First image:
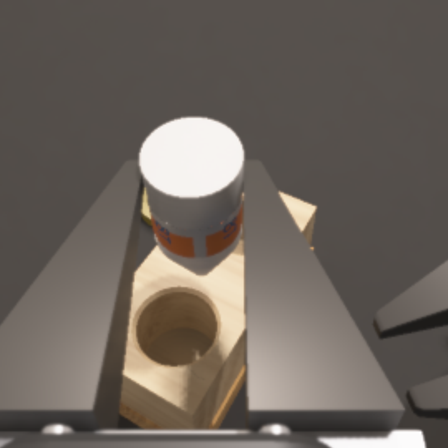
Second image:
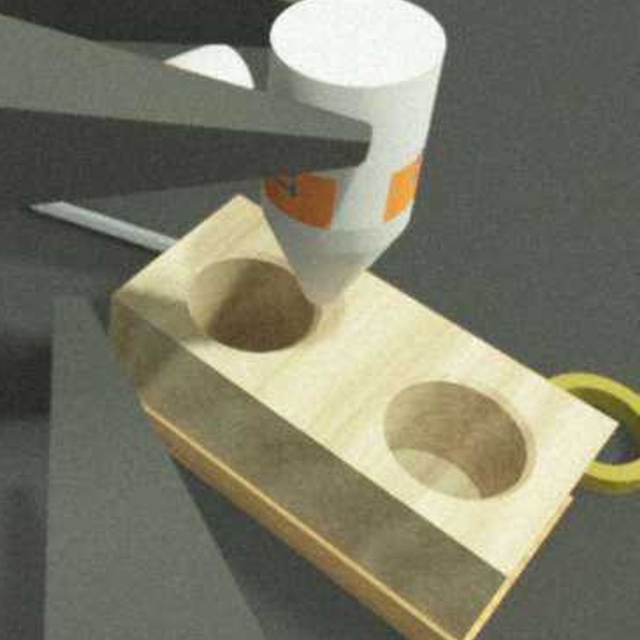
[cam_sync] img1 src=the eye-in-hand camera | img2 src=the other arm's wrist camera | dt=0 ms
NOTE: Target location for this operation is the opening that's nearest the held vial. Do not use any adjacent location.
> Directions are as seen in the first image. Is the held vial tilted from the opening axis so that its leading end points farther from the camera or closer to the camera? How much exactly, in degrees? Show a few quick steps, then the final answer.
Leading end at [201, 267]
50 mm back along its center line: [193, 175]
If it were straight, that would be at [195, 161]
The difference has a component of 13.2 px closer to the camera
At about 2.65 px/mm, that's 13.2 / 2.65 = 5.0 mm
Its top leans asin(5.0 / 50) = 6° that way, so its leading end points farther from the camera
Final answer: 6° farther
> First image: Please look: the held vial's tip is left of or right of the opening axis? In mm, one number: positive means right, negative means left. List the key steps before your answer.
Leading end at [201, 267], opening at [176, 325]
Gap along the axis ≈ 14.9 mm
Pushed straight in, it lands at [203, 292]
Its miss has a component of 30.0 px right
Scale that way ≈ 2.93 px/mm
Offset = 30.0 / 2.93 = 10.2 mm
Final answer: 10.2
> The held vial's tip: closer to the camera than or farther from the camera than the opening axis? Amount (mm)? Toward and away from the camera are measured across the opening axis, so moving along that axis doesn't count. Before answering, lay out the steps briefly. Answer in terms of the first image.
The first image: leading end at [201, 267], opening at [176, 325]
The second image: leading end at [321, 293], opening at [251, 299]
Let g be the gap along the axis, d the offset away from the first image's camera, and s the offset to the right in the first image
s ≈ 10.2 mm
In the first image it looks 16.8 mm out along the axis: 0.49 g + 0.87 d - 0.04 s = 16.8
In the second image it looks 4.1 mm out along the axis: 0.68 g + 0.12 d - 0.72 s = 4.1
Solving: g = 14.8 mm, d = 11.4 mm
Final answer: 11.4 mm farther
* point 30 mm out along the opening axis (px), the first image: [169, 274]
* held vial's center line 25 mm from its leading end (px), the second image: [334, 197]
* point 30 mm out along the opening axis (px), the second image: [274, 196]
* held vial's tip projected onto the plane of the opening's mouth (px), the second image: [307, 341]
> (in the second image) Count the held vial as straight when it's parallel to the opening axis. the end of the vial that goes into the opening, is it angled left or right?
right
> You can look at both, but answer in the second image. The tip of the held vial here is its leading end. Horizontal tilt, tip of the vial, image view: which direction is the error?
Right
